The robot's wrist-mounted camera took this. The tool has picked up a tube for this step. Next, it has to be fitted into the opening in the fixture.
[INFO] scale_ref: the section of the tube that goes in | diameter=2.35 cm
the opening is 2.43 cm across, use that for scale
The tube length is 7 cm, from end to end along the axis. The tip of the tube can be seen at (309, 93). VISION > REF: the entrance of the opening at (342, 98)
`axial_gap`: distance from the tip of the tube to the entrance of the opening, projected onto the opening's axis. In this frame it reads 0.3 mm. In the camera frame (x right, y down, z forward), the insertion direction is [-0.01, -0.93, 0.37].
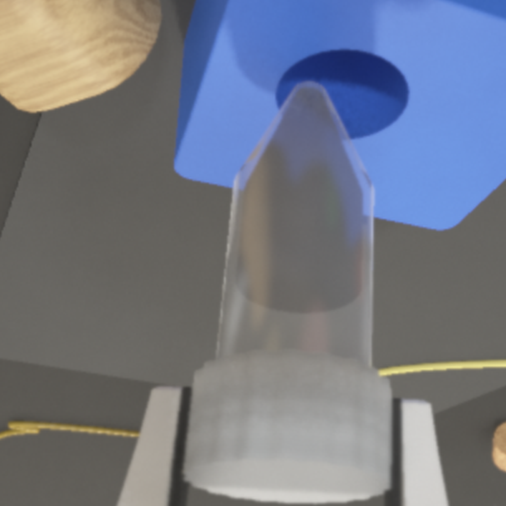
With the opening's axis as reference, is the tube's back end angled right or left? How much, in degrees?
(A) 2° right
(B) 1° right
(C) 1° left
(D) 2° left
D
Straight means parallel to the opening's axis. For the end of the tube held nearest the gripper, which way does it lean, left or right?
left
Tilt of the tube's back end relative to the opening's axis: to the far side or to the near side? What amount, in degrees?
Near side, 1°
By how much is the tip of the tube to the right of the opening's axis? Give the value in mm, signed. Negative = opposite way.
-5.9
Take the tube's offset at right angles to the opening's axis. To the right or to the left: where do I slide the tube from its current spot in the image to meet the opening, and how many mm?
To the right, 5.9 mm
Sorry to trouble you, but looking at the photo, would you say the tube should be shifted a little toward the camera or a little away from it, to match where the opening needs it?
away
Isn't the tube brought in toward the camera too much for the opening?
Yes
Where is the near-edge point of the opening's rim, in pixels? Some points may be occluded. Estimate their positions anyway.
(343, 49)
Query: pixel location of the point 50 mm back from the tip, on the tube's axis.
(294, 351)
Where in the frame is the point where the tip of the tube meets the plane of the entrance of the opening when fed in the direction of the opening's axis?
(309, 91)
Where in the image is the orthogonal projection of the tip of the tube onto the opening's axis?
(342, 99)
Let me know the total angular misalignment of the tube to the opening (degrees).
3°
